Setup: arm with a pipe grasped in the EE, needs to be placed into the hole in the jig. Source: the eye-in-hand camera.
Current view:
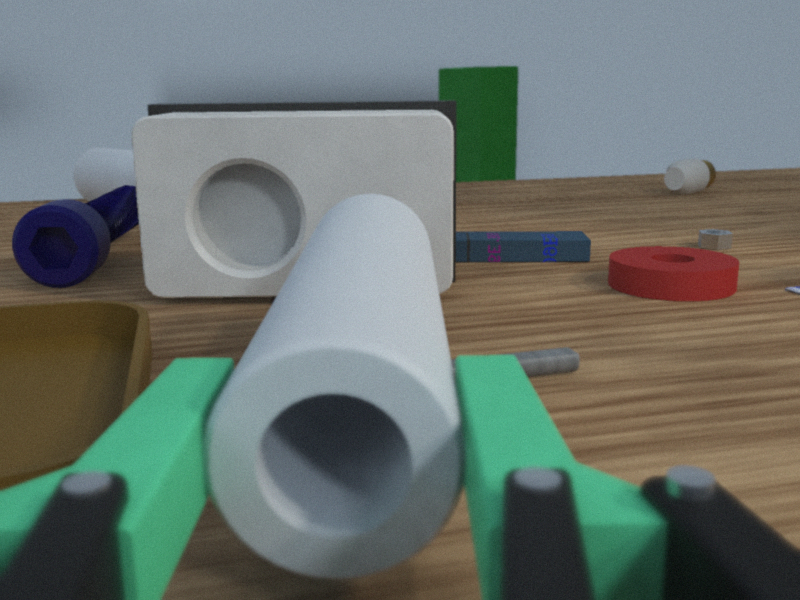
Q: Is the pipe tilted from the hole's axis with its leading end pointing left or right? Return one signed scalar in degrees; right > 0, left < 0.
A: 0.0

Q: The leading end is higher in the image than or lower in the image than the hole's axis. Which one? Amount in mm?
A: 4 mm lower

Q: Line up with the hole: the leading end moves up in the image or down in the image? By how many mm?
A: 4 mm up

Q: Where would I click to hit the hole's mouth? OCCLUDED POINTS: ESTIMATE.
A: (245, 219)

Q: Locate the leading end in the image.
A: (370, 253)

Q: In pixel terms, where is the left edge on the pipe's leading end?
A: (311, 253)

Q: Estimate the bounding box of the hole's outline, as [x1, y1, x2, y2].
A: [191, 164, 299, 271]

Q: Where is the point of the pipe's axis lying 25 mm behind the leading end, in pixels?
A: (367, 273)

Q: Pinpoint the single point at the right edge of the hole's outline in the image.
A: (300, 219)

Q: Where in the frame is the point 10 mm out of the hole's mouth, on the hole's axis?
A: (240, 224)

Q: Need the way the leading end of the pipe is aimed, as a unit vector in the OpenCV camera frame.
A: [0.00, -0.25, 0.97]

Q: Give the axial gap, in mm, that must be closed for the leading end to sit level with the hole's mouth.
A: Hard to tell when looking along the axis: about 30 to 60 mm. A side view would settle it.

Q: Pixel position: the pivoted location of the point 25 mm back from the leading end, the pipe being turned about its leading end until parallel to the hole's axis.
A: (367, 273)

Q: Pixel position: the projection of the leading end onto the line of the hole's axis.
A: (222, 240)

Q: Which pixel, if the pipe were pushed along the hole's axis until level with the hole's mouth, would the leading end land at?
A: (374, 230)
